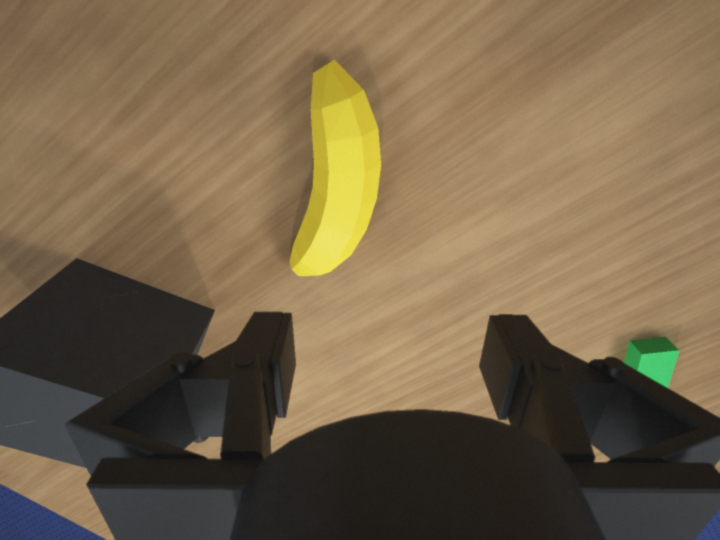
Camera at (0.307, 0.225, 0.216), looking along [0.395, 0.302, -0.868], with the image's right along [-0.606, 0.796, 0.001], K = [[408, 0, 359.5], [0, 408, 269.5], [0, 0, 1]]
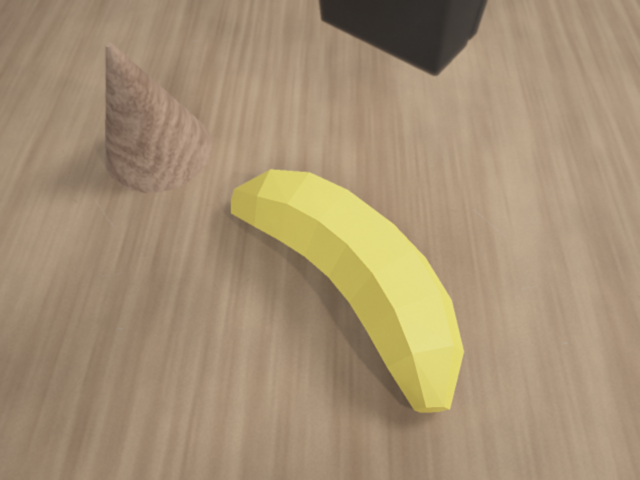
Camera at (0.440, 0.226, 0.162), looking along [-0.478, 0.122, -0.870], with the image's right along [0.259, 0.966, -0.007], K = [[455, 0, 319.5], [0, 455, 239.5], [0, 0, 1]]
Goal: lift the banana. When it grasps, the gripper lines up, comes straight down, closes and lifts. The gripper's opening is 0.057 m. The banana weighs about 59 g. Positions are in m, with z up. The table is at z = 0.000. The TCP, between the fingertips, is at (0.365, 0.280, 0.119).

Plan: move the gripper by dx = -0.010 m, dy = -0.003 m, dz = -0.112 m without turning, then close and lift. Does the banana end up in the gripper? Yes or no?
No
